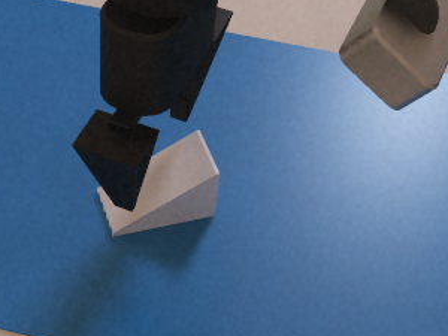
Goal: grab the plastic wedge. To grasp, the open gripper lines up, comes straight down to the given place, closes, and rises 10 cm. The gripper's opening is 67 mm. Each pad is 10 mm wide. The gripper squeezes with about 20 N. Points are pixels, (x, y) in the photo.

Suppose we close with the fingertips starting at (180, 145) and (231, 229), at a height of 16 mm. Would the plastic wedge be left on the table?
No
